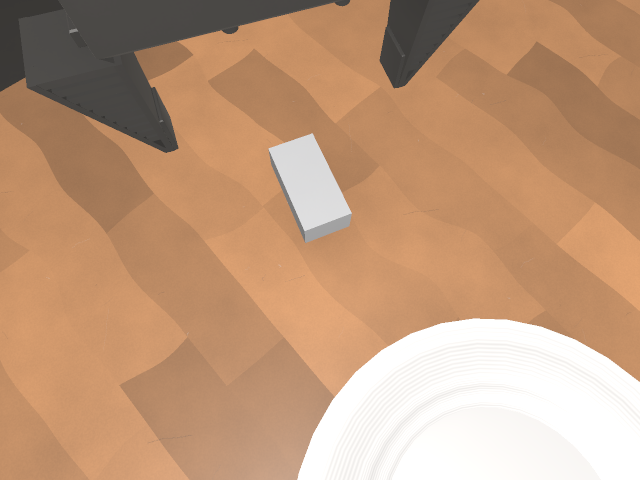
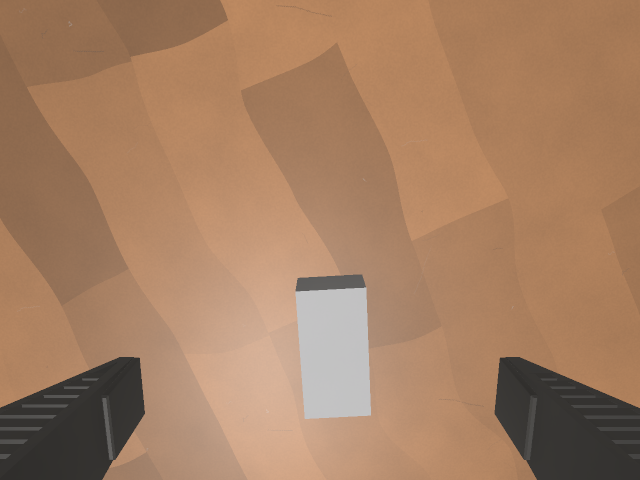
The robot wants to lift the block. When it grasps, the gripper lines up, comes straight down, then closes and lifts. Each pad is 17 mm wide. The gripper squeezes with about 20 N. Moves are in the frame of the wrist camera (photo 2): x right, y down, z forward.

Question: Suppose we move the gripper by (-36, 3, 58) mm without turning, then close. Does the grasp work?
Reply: No.
